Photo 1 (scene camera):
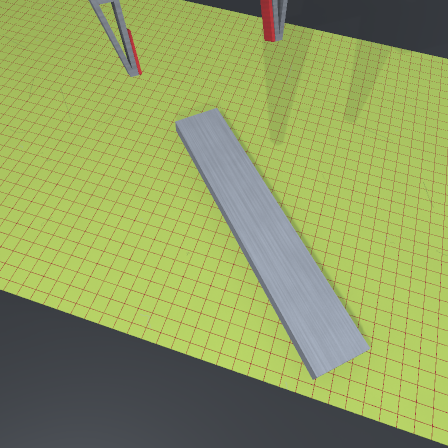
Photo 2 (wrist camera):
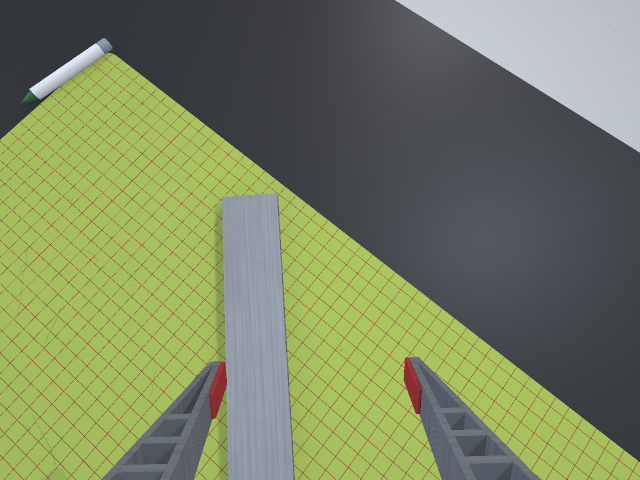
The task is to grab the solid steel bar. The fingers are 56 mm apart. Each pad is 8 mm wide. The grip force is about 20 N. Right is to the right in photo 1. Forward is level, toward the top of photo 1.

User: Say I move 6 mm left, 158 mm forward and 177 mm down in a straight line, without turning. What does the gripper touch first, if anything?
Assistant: The table
